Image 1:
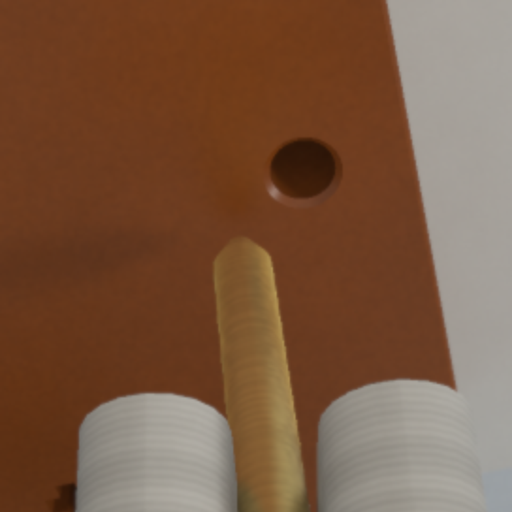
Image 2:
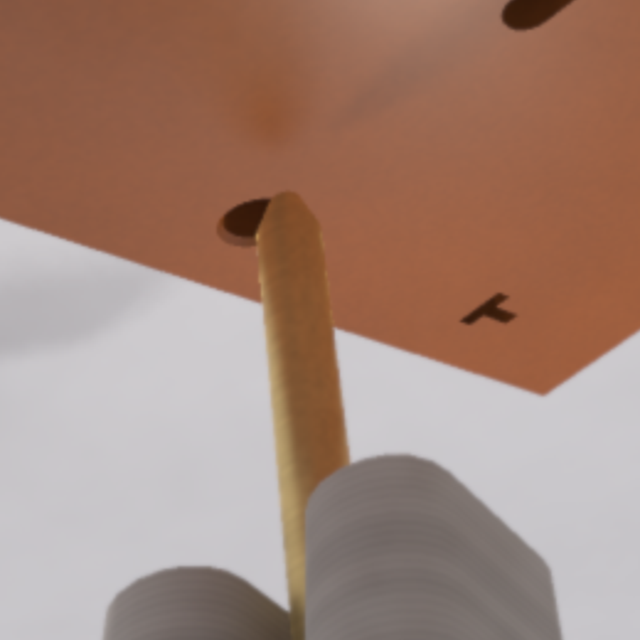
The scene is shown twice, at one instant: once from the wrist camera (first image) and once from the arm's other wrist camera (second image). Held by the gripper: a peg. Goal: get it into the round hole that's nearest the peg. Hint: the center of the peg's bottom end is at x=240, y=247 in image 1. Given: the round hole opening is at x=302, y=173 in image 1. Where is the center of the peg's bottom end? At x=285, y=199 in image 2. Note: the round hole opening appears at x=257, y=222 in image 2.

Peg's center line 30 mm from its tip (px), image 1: x=269, y=488
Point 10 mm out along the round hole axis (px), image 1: x=309, y=237
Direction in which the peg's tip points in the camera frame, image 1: [-0.05, -0.70, 0.71]
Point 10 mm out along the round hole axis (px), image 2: x=273, y=325
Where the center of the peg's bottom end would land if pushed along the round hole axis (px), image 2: x=279, y=167
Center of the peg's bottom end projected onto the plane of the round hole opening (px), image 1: x=239, y=227
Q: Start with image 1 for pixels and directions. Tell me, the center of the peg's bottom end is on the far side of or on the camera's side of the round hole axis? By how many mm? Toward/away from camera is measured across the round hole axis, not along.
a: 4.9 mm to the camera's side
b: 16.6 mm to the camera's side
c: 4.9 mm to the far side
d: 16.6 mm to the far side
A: c
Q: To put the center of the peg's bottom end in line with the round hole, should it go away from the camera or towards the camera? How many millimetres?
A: Towards, 4.9 mm
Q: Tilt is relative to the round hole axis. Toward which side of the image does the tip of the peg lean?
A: Left
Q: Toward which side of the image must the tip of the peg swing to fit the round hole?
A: Right
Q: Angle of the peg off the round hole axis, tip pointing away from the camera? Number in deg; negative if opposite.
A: -1
